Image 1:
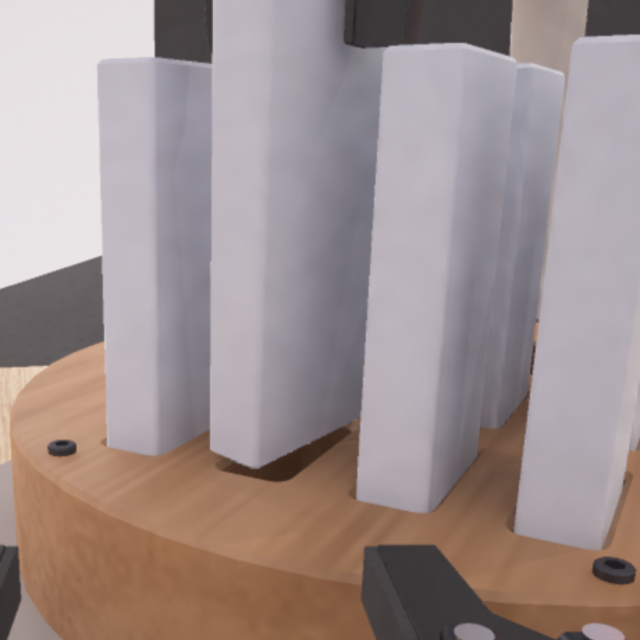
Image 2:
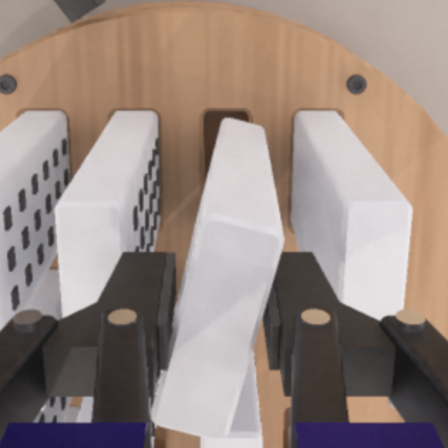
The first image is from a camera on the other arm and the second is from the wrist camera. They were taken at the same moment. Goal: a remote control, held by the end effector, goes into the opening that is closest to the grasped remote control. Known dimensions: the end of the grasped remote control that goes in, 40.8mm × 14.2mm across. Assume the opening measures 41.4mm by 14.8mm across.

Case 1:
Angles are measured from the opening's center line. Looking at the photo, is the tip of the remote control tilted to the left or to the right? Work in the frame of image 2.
To the right.

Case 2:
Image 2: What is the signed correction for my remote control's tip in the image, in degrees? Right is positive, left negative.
-2.2°

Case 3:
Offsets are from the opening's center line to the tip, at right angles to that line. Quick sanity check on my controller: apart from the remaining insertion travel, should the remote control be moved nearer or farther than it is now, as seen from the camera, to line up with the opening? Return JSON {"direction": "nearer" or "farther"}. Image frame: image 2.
{"direction": "nearer"}

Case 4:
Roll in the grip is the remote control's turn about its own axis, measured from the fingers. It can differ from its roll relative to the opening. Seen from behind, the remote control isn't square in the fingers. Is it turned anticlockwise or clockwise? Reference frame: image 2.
clockwise

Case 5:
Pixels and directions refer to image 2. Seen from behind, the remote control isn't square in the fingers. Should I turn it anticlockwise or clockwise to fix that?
anticlockwise

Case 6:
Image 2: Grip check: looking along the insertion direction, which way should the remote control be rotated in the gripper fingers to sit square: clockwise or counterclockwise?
Counterclockwise

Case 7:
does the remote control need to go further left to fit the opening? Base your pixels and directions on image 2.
yes

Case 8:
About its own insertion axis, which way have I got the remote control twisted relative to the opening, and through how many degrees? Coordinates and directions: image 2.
Clockwise, through 14.0 degrees.

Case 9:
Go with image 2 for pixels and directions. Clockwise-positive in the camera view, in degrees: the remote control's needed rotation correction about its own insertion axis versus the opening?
-14.0°

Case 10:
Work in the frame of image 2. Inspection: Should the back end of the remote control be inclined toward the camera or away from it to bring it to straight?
The back end should be inclined 5.0° away from the camera.

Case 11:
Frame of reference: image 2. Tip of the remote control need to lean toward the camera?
Yes
